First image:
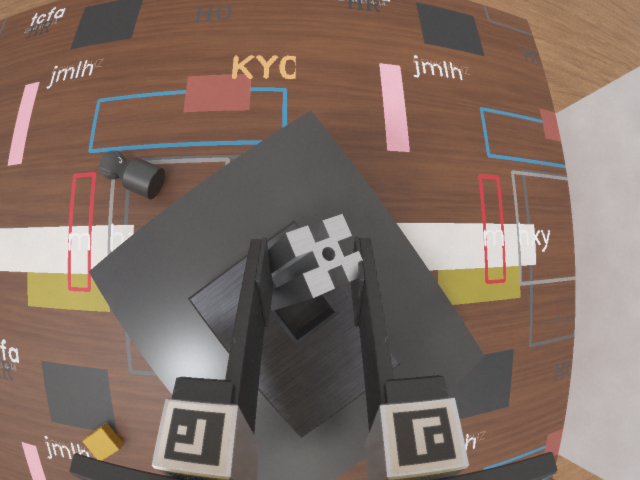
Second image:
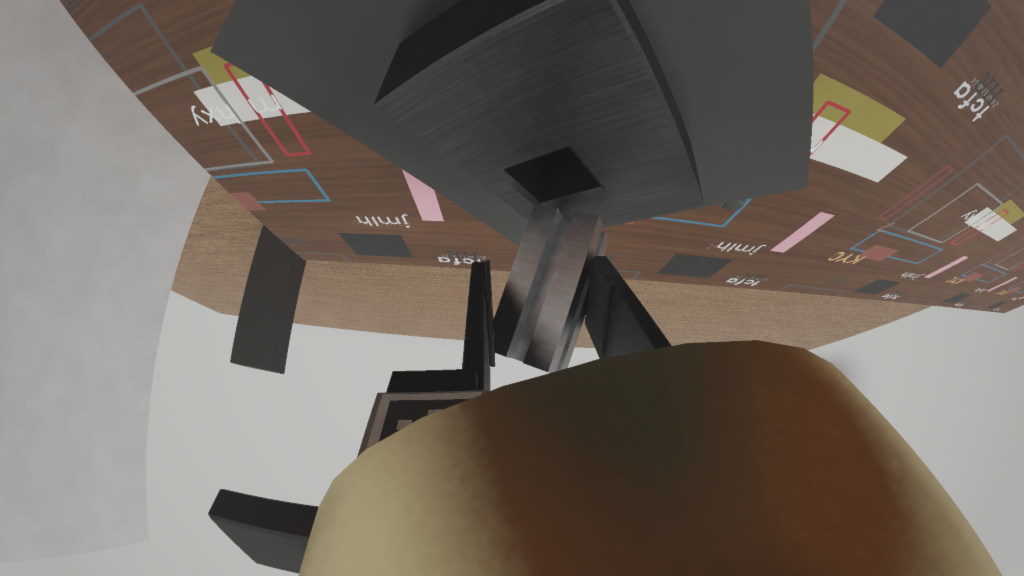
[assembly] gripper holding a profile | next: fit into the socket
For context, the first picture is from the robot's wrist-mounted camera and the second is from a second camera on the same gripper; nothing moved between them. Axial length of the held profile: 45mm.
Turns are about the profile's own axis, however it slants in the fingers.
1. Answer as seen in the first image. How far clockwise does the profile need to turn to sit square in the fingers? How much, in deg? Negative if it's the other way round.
24
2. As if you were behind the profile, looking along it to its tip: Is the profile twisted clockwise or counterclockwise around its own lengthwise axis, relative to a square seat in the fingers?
Counterclockwise
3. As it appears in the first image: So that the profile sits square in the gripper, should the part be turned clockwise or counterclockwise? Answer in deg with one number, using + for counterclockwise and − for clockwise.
-24
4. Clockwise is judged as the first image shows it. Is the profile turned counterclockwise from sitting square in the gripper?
Yes
